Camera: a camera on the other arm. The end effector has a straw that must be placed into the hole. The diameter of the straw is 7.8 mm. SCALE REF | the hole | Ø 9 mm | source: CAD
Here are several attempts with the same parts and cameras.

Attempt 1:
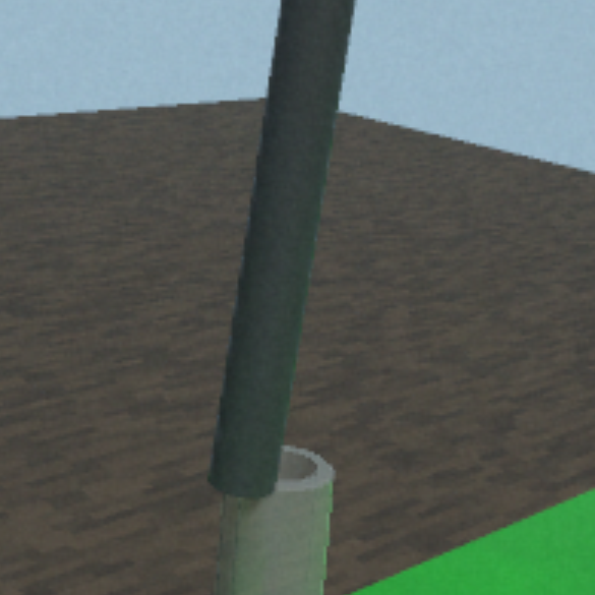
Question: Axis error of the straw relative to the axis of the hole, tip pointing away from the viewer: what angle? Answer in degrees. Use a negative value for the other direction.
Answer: +1

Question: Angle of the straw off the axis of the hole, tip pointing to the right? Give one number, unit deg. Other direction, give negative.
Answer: -4

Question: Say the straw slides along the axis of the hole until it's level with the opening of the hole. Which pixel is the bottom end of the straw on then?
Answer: [241, 486]

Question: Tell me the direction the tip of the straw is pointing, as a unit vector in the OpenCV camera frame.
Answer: [-0.15, 0.97, 0.20]

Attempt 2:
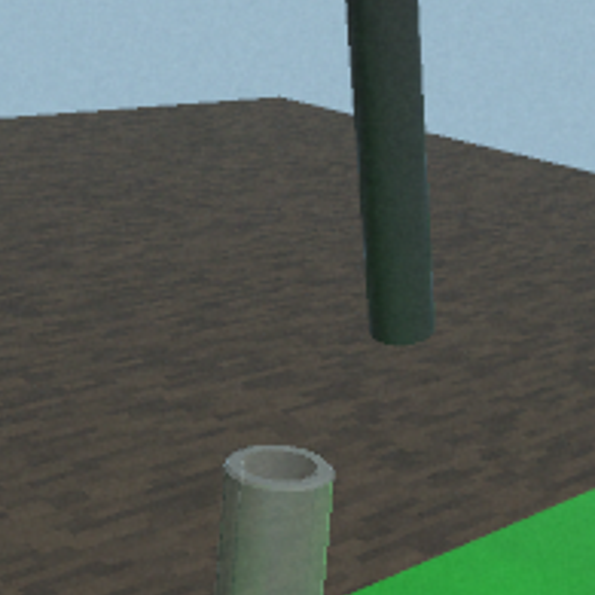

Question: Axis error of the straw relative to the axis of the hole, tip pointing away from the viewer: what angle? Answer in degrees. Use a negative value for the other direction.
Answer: +13

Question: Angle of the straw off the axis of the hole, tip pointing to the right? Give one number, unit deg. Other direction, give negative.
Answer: +8

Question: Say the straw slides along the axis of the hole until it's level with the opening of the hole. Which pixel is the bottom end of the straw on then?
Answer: [388, 462]

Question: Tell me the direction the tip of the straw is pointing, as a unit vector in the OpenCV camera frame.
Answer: [0.08, 0.92, 0.40]
